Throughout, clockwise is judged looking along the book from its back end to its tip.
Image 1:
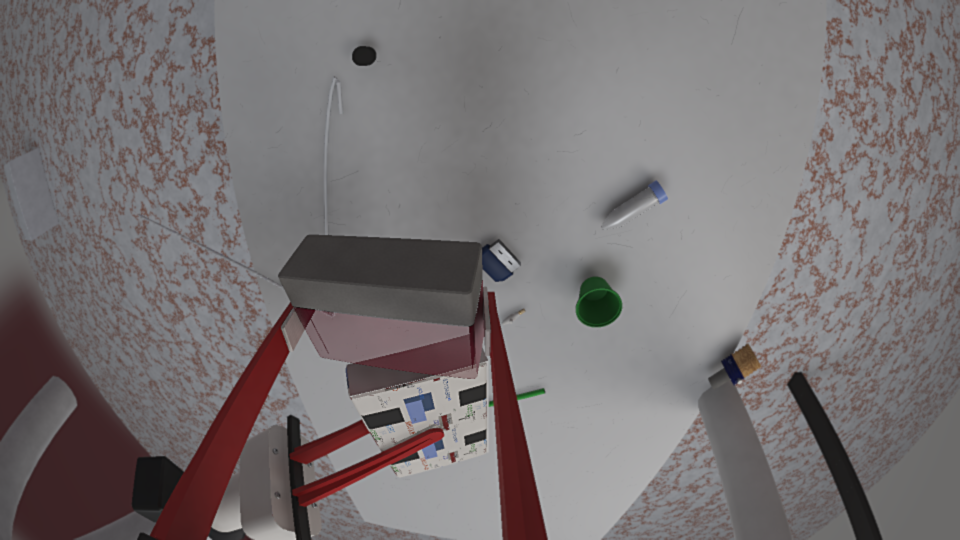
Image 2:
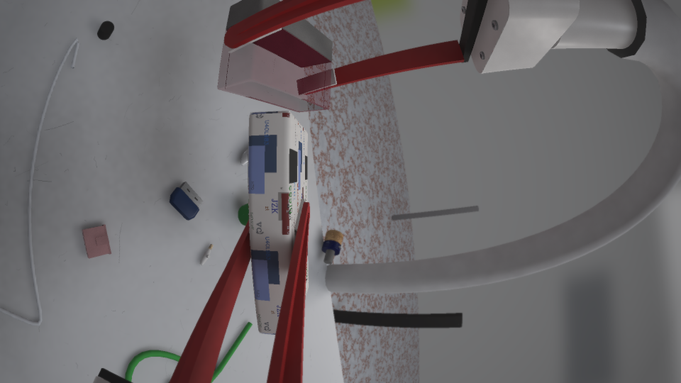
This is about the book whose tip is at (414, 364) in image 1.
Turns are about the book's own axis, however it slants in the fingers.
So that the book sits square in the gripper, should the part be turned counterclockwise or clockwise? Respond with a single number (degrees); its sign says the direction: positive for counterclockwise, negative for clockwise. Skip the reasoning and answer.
0
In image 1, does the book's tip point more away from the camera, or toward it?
Toward
